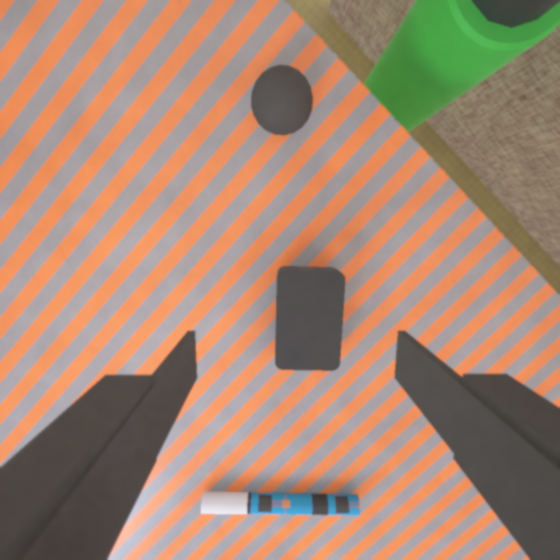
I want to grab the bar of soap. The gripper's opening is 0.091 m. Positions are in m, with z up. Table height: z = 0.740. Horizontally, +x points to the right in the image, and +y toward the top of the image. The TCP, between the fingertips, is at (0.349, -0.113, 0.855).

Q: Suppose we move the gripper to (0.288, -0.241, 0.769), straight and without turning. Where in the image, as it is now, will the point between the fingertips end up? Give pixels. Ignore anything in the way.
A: (210, 461)

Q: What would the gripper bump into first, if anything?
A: Nothing

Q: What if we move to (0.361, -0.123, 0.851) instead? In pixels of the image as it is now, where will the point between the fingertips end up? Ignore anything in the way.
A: (320, 369)

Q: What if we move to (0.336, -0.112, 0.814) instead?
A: (268, 324)
